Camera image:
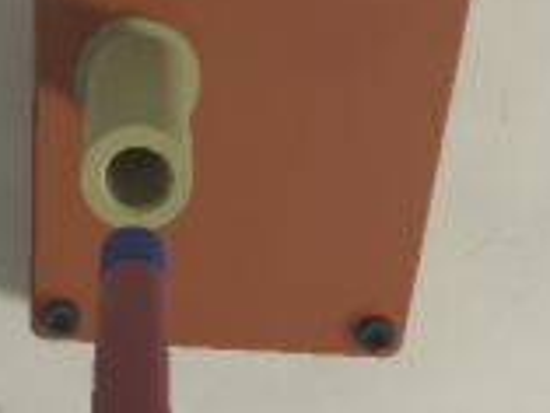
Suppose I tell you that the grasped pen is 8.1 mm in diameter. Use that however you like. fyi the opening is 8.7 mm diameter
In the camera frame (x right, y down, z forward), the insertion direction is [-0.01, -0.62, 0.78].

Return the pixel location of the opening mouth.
[136, 179]

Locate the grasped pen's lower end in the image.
[133, 252]

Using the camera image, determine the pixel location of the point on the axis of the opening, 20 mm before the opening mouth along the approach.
[136, 249]

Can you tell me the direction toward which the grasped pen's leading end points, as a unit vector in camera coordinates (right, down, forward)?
[-0.01, -0.59, 0.81]

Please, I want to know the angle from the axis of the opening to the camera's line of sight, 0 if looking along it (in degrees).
24

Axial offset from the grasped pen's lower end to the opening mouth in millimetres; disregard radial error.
20.1 mm

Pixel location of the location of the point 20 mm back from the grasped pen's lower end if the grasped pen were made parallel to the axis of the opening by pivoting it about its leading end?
[132, 335]

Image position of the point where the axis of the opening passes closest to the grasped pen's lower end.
[136, 249]

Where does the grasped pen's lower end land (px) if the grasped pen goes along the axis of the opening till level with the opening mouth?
[134, 182]

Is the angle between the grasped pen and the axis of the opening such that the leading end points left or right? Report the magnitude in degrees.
0°

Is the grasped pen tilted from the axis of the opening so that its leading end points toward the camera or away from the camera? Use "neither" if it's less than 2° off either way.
Away

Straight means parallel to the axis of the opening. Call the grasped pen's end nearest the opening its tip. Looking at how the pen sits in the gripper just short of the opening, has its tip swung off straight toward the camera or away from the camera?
Its tip has swung 3° away from the camera.
